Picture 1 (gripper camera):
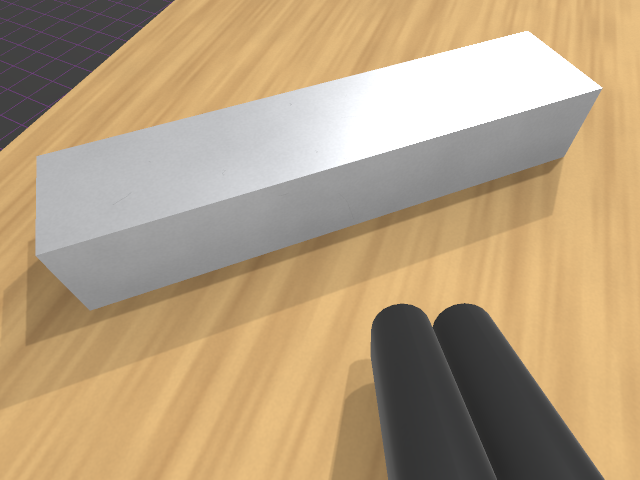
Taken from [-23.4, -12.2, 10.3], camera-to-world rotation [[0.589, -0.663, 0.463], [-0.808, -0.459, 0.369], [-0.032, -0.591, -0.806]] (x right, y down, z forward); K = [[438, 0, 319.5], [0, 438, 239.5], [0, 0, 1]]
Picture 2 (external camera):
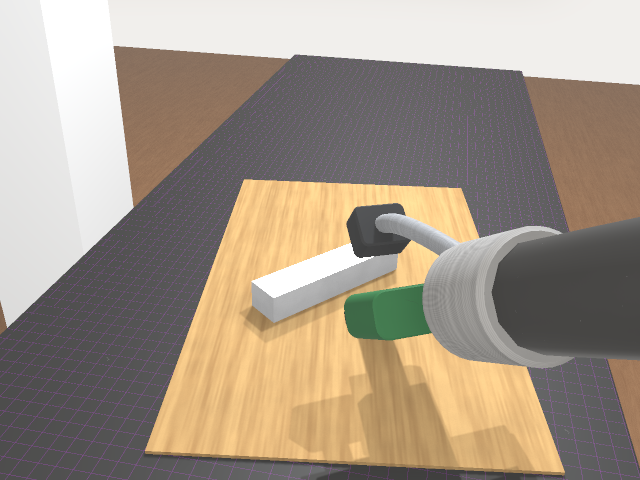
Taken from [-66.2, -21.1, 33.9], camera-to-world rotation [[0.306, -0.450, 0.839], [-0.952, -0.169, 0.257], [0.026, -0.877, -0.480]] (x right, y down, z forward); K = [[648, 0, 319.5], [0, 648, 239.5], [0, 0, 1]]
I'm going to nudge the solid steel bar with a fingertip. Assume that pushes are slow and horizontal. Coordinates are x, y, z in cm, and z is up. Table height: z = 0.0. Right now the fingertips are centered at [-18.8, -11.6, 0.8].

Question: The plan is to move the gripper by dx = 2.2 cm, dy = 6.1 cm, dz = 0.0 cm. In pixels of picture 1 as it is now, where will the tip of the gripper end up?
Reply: [281, 176]

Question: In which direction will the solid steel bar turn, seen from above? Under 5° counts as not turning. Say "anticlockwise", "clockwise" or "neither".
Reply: clockwise

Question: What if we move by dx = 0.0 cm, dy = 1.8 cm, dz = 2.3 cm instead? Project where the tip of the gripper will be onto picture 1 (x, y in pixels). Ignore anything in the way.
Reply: [367, 245]
